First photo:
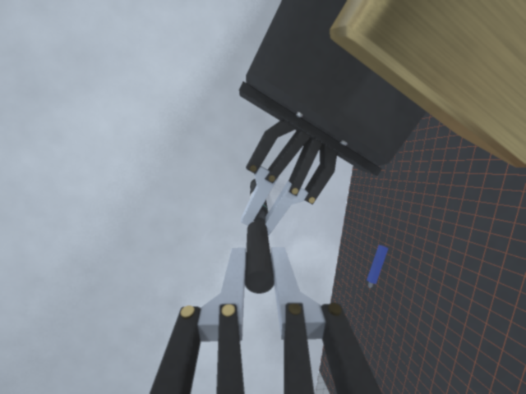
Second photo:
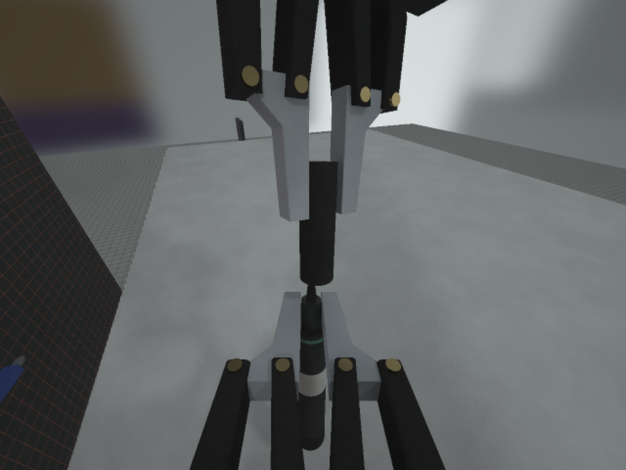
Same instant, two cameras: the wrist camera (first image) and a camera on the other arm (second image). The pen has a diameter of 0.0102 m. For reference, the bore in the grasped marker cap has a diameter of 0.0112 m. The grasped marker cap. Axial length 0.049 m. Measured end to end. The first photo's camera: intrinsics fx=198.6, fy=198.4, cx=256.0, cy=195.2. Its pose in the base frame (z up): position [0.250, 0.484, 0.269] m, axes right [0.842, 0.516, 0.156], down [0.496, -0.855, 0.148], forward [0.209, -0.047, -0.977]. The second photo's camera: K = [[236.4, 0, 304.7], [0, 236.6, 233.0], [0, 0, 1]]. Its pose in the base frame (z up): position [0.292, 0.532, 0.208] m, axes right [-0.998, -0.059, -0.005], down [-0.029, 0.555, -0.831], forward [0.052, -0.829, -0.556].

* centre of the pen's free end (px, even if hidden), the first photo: (260, 228)
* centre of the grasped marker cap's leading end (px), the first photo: (257, 229)
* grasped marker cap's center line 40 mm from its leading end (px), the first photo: (258, 269)
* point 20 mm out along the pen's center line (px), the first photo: (261, 245)
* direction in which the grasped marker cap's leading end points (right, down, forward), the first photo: [-0.02, -0.38, 0.93]
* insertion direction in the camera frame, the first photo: [-0.02, -0.38, 0.93]
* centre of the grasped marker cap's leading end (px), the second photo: (316, 277)
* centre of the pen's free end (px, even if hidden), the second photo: (311, 281)
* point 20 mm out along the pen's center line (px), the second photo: (311, 239)
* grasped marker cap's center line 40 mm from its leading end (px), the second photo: (318, 185)
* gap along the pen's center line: 0.0019 m
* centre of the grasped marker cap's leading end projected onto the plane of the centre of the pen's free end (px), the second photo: (316, 281)
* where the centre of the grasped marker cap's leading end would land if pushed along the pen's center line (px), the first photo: (257, 228)

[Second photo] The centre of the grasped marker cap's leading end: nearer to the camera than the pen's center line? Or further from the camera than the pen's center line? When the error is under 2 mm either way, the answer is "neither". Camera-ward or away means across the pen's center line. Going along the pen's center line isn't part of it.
neither

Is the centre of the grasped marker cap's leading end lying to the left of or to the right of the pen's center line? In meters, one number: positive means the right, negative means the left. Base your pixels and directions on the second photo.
0.0022

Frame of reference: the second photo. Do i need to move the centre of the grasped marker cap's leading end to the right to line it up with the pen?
no

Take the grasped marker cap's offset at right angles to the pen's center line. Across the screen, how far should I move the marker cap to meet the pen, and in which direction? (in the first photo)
2.1 mm to the right
